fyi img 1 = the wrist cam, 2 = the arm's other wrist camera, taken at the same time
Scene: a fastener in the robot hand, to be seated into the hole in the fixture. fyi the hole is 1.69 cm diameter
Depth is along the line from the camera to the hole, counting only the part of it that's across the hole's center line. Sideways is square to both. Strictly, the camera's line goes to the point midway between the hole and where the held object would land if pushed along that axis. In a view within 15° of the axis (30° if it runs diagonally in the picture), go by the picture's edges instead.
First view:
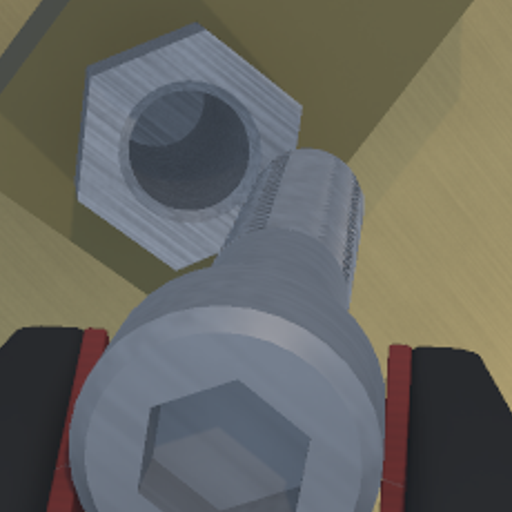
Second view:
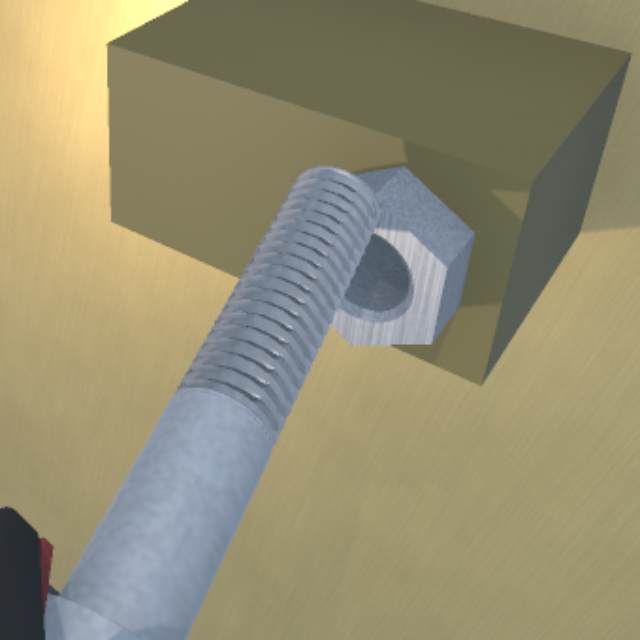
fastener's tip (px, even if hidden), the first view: [308, 202]
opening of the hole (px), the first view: [190, 152]
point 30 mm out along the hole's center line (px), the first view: [217, 194]
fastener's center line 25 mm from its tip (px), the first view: [294, 244]
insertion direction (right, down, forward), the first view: [-0.22, -0.31, 0.92]
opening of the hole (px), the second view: [361, 275]
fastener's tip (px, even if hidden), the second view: [336, 200]
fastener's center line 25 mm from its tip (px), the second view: [283, 303]
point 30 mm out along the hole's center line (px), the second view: [276, 368]
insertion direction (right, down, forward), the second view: [0.60, -0.42, 0.68]
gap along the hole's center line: 4 mm
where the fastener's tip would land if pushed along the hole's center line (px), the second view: [348, 189]
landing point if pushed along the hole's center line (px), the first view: [302, 196]
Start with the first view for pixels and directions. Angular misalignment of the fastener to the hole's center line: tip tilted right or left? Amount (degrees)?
14 degrees right
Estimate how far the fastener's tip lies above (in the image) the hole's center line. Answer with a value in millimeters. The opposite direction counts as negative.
-7
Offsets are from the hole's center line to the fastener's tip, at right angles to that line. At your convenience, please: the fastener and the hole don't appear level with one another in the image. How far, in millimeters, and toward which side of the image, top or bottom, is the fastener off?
Toward the bottom, 7 mm
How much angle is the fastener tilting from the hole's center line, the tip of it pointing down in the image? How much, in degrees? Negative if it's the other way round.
-1
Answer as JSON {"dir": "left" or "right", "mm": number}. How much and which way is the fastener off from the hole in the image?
{"dir": "right", "mm": 16}
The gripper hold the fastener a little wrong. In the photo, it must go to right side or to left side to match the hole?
Left side
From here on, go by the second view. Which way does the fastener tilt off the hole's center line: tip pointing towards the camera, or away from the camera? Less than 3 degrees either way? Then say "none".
towards
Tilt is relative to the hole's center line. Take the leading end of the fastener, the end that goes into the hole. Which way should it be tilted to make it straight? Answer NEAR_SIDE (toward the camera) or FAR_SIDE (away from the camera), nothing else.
FAR_SIDE
